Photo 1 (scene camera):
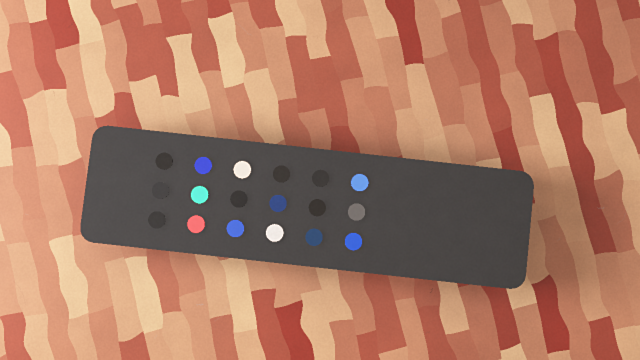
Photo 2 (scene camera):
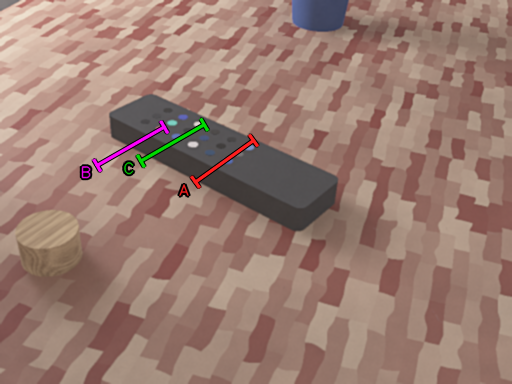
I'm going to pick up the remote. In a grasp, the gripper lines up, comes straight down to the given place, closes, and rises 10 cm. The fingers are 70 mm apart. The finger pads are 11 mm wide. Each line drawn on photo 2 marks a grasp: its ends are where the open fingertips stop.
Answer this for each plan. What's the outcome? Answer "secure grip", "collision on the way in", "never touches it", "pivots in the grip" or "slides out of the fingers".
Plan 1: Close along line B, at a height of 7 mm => collision on the way in
